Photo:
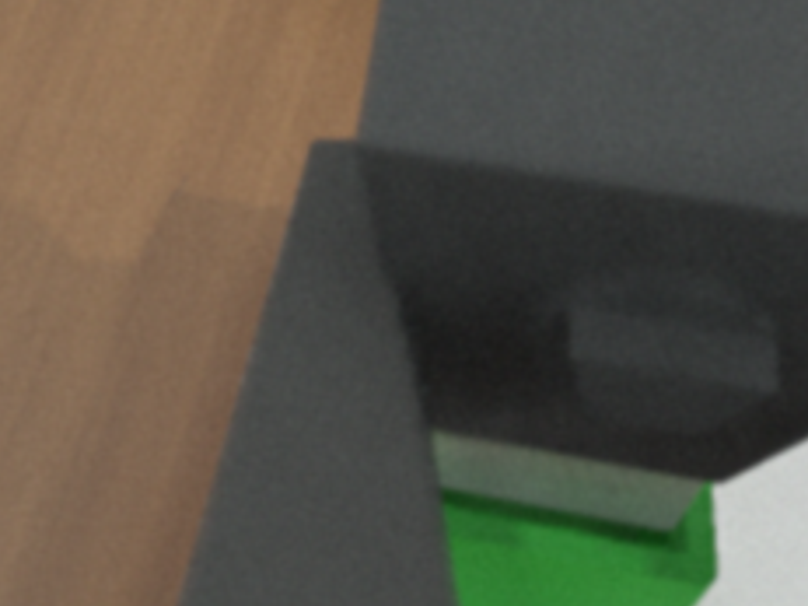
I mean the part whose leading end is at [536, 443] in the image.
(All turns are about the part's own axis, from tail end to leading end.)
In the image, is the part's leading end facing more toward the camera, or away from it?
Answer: Away
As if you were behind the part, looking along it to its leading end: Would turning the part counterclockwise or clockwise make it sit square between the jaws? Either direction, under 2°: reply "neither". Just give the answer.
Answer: Counterclockwise
